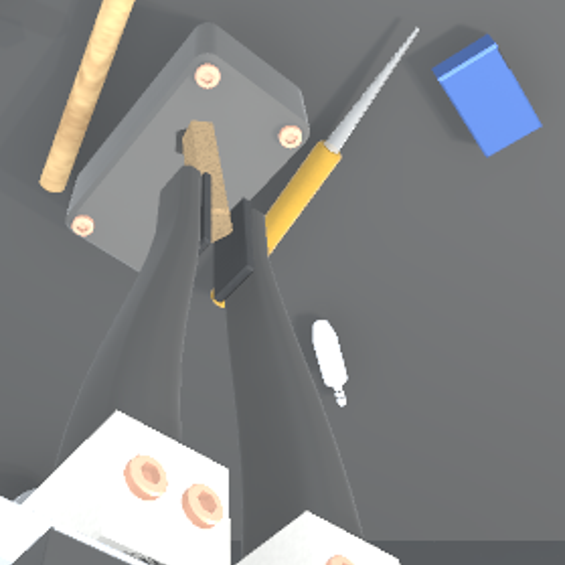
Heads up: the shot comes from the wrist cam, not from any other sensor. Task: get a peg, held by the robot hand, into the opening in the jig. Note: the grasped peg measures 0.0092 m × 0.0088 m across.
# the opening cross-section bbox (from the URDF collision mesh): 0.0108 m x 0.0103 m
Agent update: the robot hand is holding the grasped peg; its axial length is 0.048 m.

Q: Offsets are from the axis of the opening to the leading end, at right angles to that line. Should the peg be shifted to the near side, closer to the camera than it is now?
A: No

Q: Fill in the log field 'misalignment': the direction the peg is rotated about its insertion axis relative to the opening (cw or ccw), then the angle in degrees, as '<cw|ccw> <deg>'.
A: cw 24

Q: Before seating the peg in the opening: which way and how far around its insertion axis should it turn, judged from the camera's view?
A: counterclockwise 24°

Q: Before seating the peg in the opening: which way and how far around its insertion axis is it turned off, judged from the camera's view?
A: clockwise 24°

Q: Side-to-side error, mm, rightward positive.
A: 2.4 mm

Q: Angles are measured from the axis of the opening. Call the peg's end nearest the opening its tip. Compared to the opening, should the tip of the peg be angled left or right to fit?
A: Right.

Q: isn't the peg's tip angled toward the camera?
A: no

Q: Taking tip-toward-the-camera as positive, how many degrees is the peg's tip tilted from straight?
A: -4 degrees
